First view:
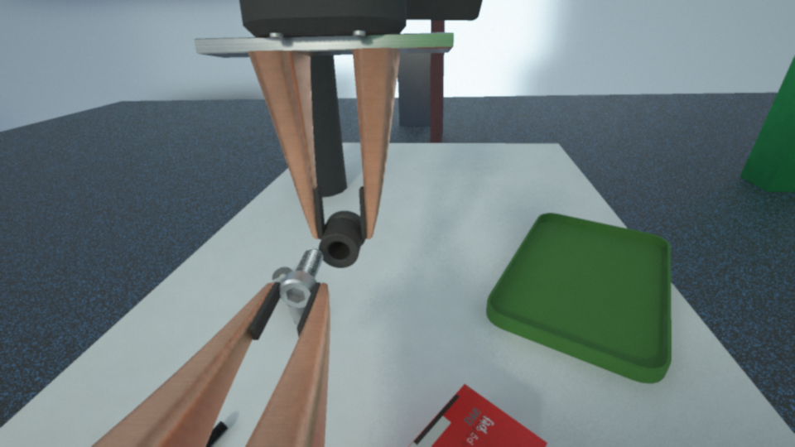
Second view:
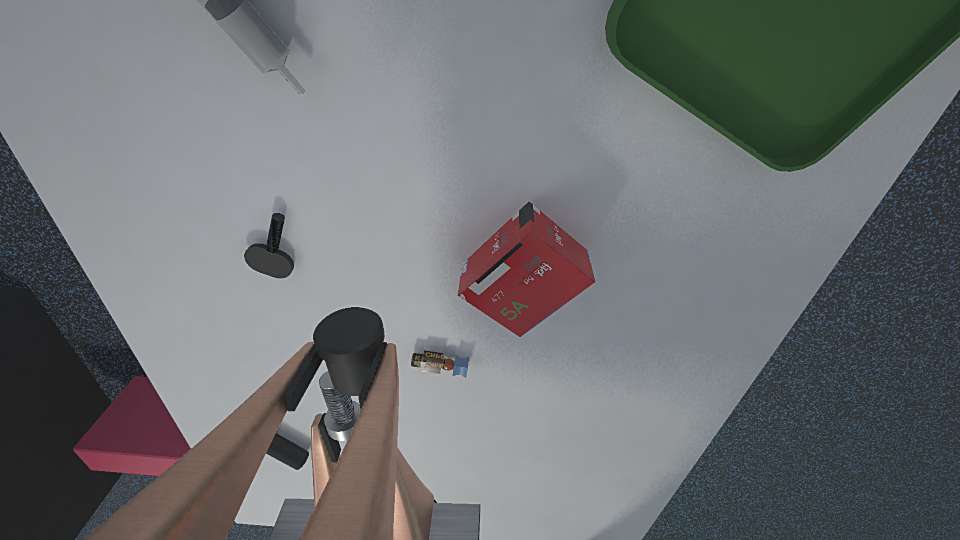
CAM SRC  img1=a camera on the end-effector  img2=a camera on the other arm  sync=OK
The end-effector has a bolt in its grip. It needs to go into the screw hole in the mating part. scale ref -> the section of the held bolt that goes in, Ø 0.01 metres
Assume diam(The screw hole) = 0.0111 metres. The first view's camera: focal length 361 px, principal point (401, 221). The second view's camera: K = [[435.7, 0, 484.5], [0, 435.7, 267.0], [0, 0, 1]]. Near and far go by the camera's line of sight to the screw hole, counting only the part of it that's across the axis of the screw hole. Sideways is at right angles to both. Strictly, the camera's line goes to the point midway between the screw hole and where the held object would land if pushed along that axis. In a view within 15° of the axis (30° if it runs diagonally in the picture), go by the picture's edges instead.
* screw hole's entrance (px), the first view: (338, 251)
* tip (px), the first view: (313, 255)
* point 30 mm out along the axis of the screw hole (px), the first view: (324, 289)
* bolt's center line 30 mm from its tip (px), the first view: (296, 294)
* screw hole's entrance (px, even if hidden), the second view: (360, 374)
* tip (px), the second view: (331, 378)
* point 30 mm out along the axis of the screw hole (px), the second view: (372, 422)
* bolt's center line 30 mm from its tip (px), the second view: (346, 424)
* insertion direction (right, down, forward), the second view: [-0.01, -0.81, -0.58]
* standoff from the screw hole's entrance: 3.0 mm
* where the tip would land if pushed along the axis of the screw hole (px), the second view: (329, 373)
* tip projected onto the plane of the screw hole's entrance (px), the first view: (315, 252)

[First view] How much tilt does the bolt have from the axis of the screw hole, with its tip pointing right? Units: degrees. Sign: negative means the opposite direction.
0

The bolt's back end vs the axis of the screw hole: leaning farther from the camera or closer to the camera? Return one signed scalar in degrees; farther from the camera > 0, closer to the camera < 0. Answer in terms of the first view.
0

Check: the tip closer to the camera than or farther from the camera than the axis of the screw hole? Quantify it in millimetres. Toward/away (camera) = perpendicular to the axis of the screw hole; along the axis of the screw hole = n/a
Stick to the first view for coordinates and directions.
farther, 5.4 mm
